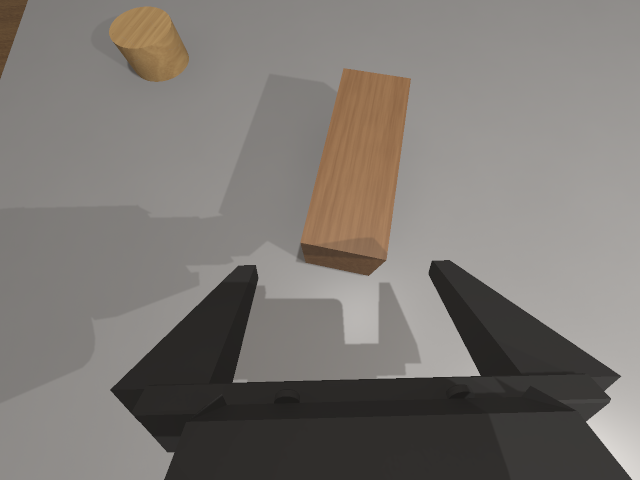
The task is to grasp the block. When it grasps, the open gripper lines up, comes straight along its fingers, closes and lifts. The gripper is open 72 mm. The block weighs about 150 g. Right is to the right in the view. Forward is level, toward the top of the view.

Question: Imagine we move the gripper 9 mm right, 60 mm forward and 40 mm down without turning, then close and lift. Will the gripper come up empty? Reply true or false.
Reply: false
